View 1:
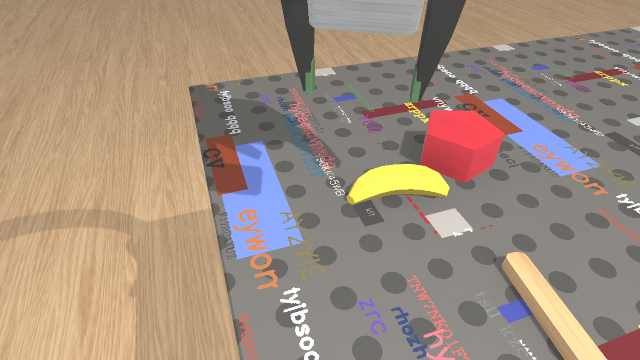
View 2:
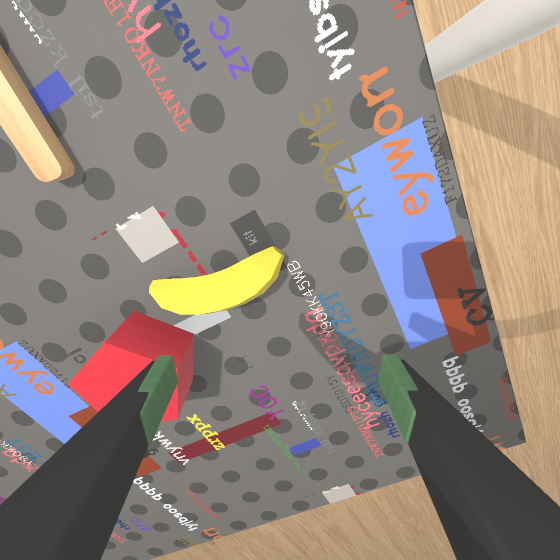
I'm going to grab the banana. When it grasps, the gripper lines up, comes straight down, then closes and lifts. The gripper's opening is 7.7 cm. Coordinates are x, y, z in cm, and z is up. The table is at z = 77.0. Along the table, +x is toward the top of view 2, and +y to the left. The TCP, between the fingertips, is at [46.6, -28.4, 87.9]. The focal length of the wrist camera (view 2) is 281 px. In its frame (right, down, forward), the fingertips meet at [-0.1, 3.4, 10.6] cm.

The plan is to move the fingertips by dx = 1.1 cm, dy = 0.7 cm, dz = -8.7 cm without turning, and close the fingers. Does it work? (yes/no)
no

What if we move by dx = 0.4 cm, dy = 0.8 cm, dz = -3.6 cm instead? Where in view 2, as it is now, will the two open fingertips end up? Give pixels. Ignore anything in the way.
[183, 311] and [341, 311]

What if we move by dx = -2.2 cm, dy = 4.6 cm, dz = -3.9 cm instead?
[120, 350] and [264, 350]
